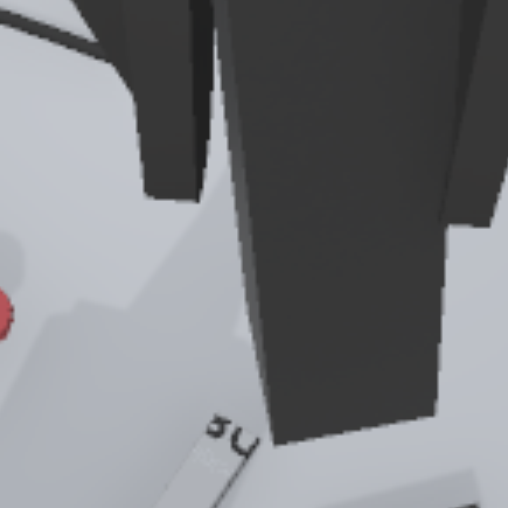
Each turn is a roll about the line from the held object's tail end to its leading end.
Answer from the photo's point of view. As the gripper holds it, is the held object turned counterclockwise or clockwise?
Counterclockwise
